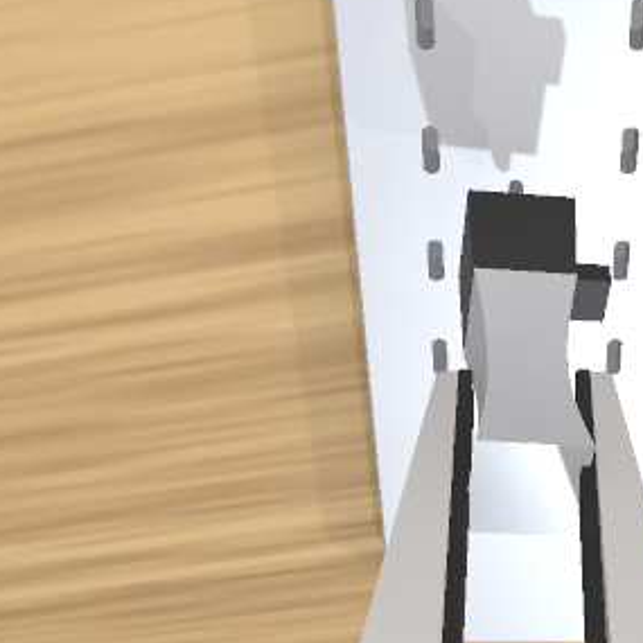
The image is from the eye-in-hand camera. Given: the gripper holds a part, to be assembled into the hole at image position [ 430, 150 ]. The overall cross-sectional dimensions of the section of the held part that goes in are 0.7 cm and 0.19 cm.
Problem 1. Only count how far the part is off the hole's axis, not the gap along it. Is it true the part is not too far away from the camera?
No
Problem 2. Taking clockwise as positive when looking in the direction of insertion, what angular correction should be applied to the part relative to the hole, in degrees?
-6°
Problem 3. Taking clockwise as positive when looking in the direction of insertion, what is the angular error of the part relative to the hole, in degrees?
6°
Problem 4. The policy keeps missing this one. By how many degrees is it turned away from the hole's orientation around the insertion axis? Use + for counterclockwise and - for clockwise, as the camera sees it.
-6°
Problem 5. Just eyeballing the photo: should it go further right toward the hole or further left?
It should go further left.
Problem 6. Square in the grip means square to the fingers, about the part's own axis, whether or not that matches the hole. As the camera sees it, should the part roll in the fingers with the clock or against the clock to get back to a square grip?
against the clock
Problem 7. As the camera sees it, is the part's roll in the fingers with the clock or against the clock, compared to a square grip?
with the clock
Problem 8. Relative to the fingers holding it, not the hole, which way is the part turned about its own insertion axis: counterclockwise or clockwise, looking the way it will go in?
Clockwise
